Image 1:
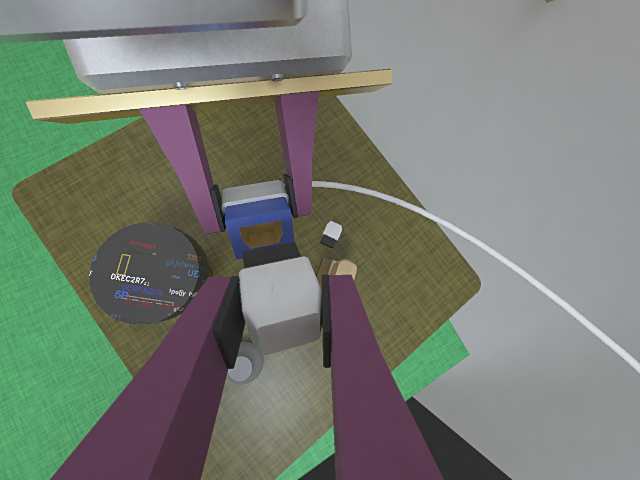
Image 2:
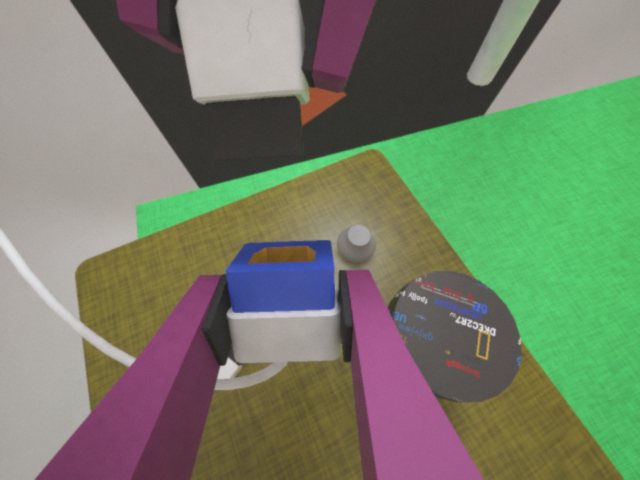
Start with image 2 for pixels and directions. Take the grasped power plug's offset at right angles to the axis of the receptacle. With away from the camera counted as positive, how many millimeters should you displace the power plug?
7.9 mm
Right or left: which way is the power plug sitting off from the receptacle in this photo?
left
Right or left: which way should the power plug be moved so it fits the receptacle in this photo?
right
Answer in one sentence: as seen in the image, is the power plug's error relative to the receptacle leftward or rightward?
Its error is leftward.
